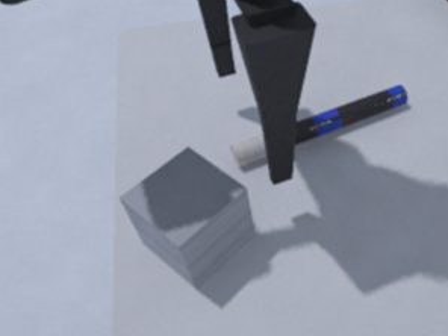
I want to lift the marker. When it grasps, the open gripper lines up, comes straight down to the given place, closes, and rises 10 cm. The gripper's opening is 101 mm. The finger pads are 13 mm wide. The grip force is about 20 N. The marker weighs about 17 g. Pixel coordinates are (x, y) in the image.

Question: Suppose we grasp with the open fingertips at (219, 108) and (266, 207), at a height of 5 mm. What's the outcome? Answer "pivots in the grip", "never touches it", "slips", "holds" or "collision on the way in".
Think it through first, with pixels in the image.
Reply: Way in: clear.
The fingers overlap it by 11 mm from their tips.
Width at the pads: 15 mm
Once gripped, the pads press on it head-on.
Weight: about 17 g
Center of mass: (323, 123), 65 mm horizontally from the middle of where it's gripped
The pads can hold that.
Answer: holds
